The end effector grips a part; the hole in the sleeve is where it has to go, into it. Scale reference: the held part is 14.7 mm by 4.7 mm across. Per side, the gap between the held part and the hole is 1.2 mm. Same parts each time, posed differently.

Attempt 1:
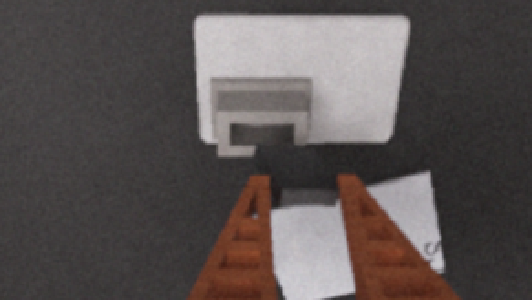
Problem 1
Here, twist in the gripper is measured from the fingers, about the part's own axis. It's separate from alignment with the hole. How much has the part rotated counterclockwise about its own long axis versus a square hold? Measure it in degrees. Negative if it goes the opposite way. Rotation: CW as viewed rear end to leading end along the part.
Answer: -13
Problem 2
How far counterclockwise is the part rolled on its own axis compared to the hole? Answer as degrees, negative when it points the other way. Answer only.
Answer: -13
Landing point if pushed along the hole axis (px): x=279, y=129
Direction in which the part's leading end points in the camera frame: [-0.31, -0.59, 0.75]

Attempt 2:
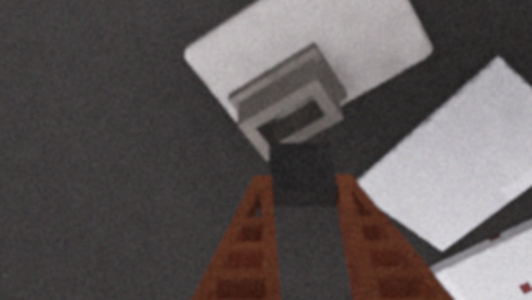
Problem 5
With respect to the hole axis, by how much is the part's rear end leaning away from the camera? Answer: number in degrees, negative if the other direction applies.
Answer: -2
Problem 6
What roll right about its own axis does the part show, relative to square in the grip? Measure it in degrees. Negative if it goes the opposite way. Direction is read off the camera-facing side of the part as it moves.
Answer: 0
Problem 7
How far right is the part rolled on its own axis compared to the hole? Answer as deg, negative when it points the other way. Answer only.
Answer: 34
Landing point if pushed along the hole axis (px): x=296, y=129
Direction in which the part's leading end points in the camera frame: [-0.03, -0.63, 0.78]

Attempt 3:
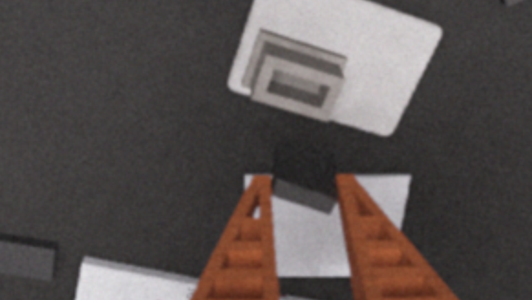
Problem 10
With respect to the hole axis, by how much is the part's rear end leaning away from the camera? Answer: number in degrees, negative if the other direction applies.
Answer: 0
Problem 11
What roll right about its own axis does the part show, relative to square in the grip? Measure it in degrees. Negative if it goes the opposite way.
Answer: 19
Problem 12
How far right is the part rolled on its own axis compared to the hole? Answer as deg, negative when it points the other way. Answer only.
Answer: 1
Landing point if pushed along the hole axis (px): x=293, y=103
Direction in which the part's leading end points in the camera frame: [0.06, -0.60, 0.80]

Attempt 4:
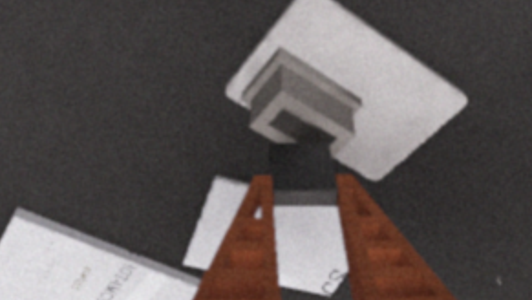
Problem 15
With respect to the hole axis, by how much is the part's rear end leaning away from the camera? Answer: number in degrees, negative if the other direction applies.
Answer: -8
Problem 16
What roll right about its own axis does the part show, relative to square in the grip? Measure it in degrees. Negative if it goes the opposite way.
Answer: 0
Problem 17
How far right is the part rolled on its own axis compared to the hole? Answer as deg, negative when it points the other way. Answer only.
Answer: -34
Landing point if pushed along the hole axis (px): x=298, y=135
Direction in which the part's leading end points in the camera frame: [-0.03, -0.63, 0.78]

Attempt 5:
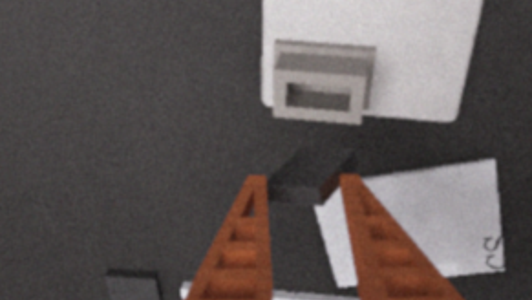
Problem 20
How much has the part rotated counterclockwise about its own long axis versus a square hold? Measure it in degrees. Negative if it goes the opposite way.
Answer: 15
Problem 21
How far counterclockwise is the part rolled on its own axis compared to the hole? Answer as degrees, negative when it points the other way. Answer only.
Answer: 16
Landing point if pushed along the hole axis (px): x=335, y=122
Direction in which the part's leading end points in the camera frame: [0.50, -0.51, 0.70]

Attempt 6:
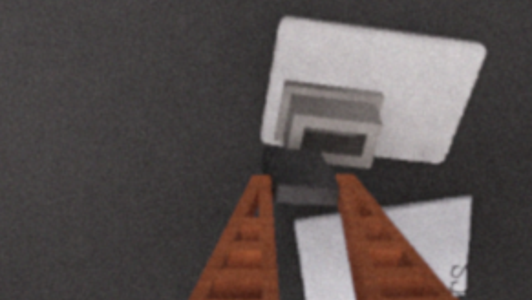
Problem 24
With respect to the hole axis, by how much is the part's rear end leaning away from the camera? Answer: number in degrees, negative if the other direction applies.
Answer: -6
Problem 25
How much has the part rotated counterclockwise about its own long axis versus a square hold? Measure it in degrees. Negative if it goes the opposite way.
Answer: -8
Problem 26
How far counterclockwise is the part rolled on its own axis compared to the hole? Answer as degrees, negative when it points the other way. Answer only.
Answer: 0
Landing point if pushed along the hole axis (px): x=287, y=137
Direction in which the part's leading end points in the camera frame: [-0.16, -0.51, 0.85]

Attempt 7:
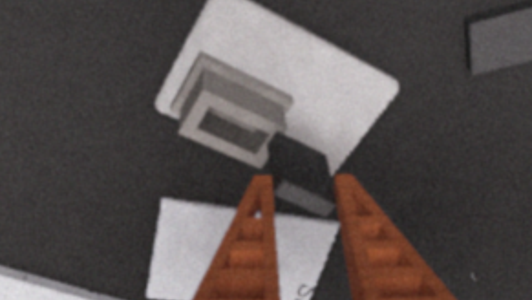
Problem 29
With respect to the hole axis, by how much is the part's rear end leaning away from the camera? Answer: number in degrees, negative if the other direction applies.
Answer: 0
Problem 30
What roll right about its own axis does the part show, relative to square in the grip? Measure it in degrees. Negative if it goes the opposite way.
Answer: 30
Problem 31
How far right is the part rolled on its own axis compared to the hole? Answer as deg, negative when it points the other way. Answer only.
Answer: 1
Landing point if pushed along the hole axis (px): x=294, y=139
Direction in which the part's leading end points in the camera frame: [-0.06, -0.65, 0.76]

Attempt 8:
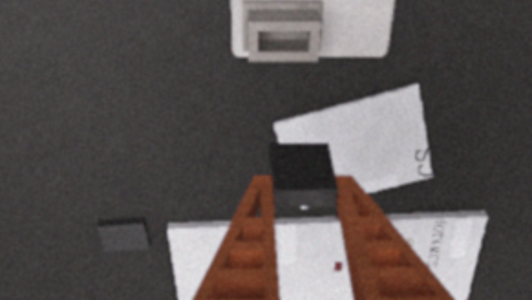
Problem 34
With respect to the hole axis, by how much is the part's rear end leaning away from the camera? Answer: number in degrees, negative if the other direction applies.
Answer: 0
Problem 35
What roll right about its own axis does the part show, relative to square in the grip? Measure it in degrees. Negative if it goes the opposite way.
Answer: 0
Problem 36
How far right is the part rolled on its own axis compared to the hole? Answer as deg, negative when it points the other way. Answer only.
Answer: 0
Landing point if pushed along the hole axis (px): x=284, y=41
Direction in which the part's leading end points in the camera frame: [-0.03, -0.63, 0.78]
